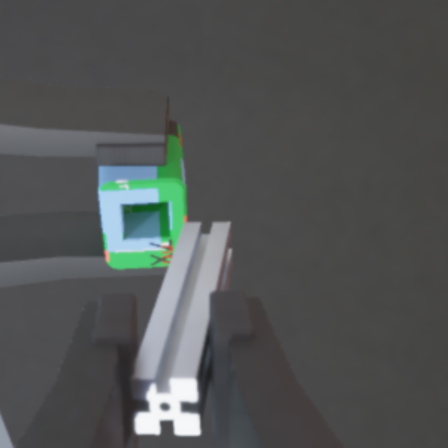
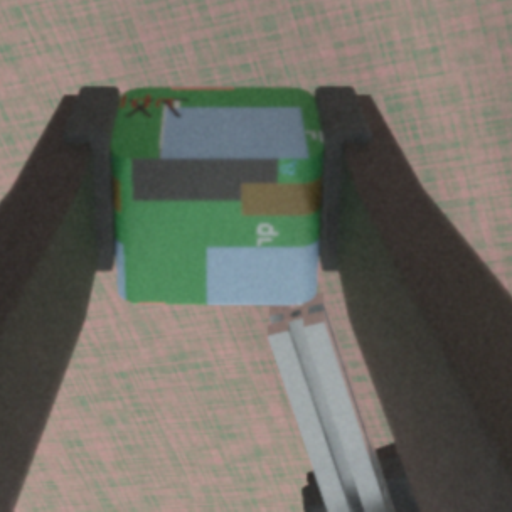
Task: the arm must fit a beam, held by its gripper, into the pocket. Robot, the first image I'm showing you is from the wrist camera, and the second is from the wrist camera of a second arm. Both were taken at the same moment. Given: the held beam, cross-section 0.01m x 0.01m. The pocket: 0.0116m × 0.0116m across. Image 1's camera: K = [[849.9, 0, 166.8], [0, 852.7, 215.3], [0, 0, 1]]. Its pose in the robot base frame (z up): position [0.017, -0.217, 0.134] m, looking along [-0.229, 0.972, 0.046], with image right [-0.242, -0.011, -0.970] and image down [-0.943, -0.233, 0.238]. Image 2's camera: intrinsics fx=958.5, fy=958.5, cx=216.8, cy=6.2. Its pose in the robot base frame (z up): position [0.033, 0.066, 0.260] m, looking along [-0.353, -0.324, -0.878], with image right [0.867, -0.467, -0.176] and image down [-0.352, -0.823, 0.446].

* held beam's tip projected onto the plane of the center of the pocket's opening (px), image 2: (299, 209)
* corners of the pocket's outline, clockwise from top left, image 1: (121, 205), (169, 202), (170, 238), (124, 240)
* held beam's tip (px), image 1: (208, 243)
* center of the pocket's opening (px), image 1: (146, 221)
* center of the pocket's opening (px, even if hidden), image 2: (229, 260)
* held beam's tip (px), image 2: (295, 313)
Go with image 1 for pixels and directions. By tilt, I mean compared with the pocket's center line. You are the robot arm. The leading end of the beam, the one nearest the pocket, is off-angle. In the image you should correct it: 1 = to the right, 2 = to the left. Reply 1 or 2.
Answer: 2
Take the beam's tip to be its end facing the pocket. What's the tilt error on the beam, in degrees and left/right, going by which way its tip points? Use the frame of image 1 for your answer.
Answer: 10° right
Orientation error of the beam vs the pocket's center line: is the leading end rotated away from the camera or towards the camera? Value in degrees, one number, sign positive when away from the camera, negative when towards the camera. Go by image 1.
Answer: 19
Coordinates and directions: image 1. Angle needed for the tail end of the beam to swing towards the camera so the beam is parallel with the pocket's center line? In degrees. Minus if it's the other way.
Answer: -19
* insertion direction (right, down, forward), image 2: [0.00, -0.93, -0.38]
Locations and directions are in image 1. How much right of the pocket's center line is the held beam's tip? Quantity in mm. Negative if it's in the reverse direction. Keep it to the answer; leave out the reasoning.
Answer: 13.9
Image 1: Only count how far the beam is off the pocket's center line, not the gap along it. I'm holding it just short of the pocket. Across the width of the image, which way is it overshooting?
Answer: To the right.
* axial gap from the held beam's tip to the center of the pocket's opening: 21.6 mm
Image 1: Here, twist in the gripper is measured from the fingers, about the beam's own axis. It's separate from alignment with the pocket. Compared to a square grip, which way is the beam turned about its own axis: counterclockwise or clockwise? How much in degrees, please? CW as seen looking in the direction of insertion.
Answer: counterclockwise, 3°
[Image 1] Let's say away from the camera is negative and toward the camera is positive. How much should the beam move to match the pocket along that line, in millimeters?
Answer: -11.5 mm
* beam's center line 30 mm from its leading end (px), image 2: (345, 459)
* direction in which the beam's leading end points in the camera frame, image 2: [-0.31, -0.93, -0.18]
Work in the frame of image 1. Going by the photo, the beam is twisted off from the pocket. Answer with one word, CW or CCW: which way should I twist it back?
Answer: CW
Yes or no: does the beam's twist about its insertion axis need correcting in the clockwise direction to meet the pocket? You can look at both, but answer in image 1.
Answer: Yes
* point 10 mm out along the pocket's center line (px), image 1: (147, 250)
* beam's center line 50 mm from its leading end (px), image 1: (174, 372)
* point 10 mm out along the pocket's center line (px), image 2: (228, 312)
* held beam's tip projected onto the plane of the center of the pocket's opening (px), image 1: (201, 180)
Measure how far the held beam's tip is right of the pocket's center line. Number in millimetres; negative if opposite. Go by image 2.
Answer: 11.1
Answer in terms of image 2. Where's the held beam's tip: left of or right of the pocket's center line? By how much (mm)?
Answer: right, 11.1 mm
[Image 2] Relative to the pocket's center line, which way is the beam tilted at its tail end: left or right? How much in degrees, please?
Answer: right, 19°
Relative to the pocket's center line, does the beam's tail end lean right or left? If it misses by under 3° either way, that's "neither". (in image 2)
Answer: right
